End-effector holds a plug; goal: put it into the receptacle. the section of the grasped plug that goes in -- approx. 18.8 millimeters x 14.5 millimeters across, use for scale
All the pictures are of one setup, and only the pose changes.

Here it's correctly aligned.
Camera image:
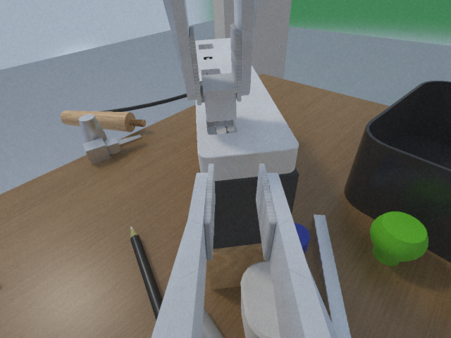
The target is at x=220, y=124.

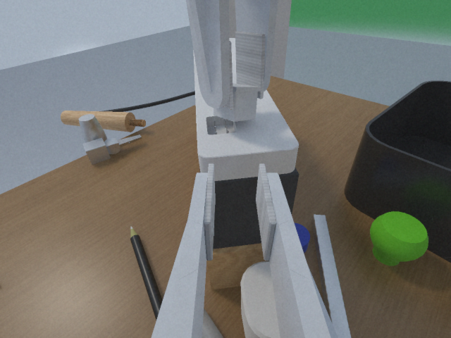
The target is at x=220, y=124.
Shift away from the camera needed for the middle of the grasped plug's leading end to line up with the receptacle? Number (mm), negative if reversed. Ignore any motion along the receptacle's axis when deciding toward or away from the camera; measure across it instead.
0
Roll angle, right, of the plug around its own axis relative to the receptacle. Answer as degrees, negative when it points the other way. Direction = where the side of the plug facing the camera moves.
30
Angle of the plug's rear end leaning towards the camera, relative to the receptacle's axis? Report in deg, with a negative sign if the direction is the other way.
-17
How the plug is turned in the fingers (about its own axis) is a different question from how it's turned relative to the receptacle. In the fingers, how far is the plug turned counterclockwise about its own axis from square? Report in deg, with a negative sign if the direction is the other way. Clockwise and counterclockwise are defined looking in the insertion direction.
-1

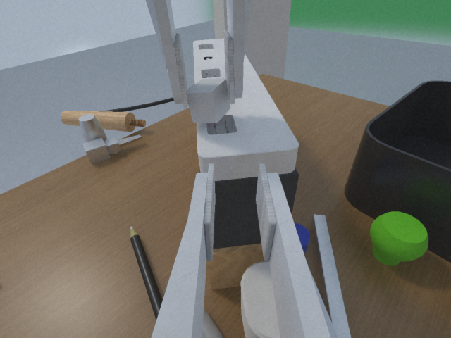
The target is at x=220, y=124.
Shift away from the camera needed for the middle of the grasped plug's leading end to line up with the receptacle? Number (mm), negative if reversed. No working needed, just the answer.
-4
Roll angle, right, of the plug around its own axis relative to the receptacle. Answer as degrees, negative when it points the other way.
-29
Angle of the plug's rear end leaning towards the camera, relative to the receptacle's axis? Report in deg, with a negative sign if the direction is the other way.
-5
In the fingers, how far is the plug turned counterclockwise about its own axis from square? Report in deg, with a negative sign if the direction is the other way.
-29

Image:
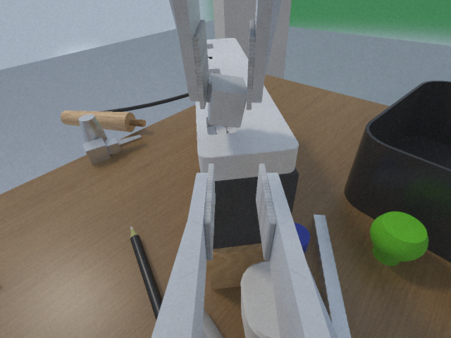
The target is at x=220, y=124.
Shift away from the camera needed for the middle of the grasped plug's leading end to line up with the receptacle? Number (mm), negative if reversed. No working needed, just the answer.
11
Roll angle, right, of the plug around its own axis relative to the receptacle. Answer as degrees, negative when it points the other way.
-2
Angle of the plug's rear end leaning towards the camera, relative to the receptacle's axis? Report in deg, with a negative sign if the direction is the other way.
-1
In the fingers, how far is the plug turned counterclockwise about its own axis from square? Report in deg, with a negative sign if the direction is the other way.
9

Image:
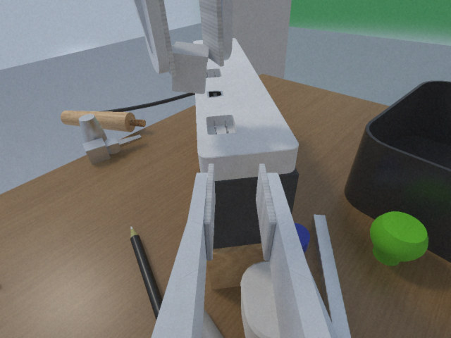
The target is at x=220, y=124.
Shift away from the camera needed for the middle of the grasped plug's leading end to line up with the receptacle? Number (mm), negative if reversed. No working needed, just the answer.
1
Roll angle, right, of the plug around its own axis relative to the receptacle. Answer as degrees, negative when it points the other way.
-4
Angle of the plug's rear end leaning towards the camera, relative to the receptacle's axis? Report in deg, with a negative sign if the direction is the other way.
-1
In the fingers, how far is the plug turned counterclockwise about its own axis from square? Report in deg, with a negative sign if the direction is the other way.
-23

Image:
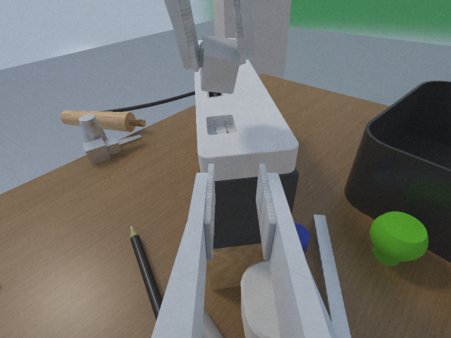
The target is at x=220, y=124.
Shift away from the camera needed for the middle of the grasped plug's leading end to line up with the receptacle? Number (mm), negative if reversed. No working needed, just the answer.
1
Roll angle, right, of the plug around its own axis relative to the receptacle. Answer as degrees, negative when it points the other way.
0
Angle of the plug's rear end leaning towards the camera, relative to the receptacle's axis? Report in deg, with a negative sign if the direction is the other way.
9
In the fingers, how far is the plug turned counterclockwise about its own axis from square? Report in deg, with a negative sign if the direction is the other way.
2

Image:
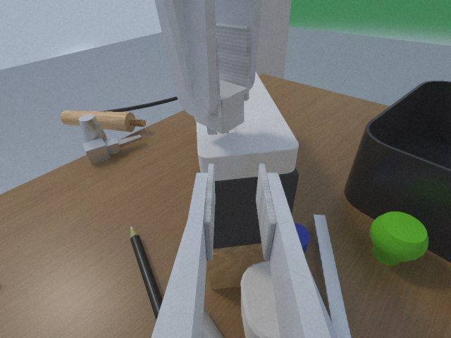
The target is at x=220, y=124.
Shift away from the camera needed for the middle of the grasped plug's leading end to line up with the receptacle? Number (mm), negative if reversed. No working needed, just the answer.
14
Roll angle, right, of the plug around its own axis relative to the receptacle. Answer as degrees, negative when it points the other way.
40
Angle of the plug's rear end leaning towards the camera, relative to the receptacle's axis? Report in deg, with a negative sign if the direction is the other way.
0
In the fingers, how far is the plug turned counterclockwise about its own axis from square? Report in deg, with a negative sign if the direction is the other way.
-4

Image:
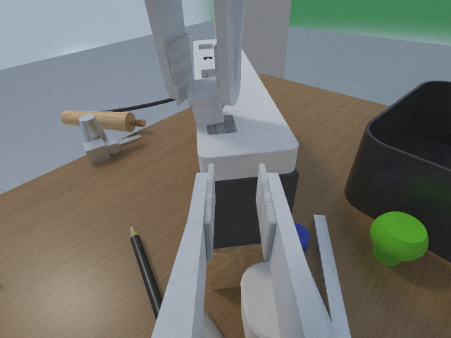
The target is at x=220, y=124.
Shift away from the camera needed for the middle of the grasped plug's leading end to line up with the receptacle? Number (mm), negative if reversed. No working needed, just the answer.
-6
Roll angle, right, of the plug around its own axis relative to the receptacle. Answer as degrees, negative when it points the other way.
-1
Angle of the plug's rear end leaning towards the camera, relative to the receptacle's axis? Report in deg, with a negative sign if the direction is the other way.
5
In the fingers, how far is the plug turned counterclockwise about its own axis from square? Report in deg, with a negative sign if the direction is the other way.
24
